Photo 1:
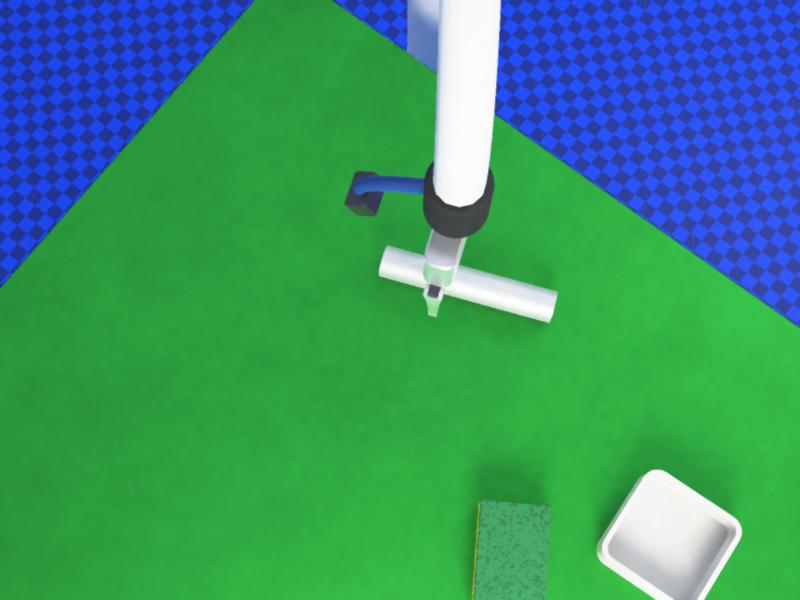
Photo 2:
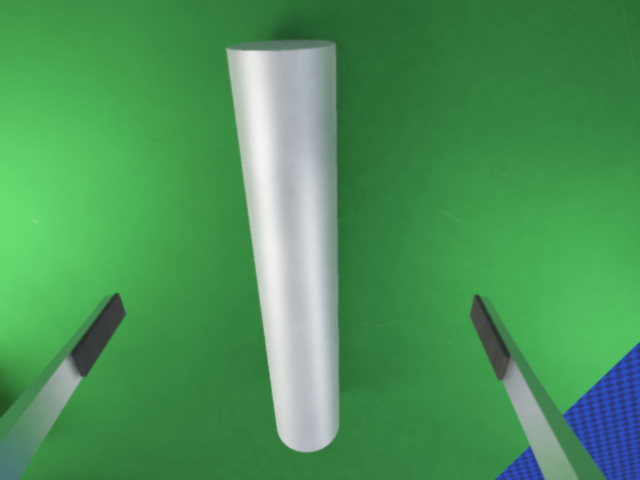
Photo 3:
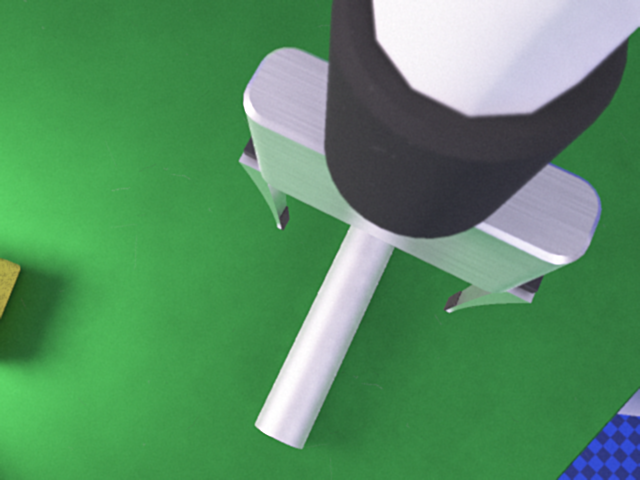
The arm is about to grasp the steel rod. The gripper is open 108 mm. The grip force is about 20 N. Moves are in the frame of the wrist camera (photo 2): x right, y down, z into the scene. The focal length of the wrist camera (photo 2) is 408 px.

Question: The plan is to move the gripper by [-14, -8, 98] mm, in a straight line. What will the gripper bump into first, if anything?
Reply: The table

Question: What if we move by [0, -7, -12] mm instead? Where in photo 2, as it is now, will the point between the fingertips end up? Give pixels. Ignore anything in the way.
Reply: [293, 285]

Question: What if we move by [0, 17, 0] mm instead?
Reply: [295, 358]
